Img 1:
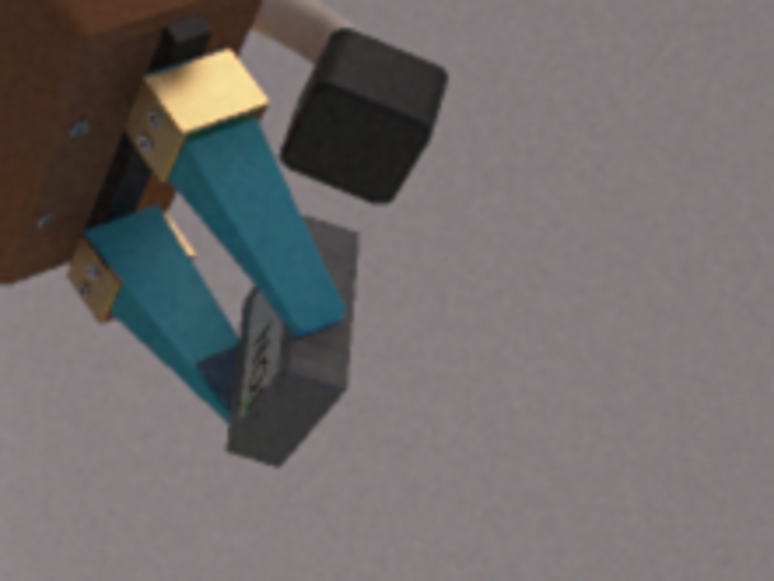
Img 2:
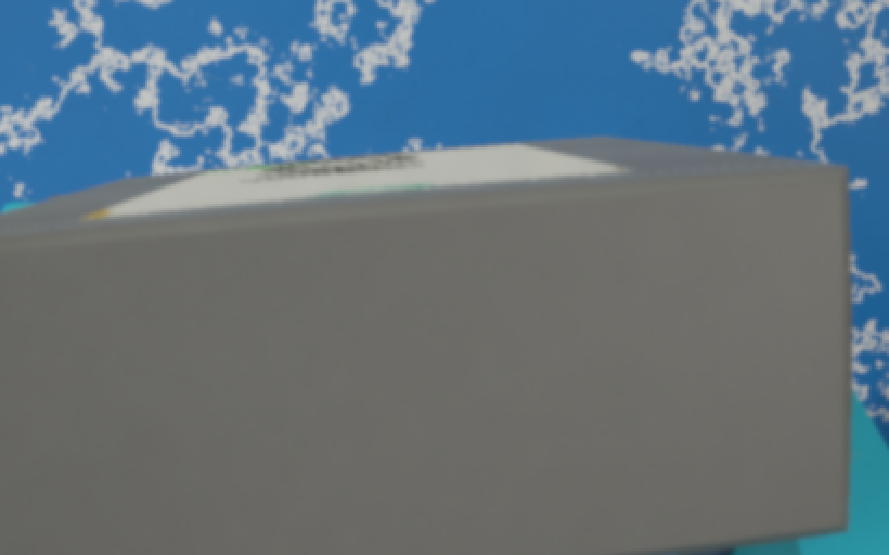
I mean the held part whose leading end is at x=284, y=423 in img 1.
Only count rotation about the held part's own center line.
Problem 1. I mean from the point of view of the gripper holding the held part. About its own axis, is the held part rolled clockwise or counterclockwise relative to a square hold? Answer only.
counterclockwise
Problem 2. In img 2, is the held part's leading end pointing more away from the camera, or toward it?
away
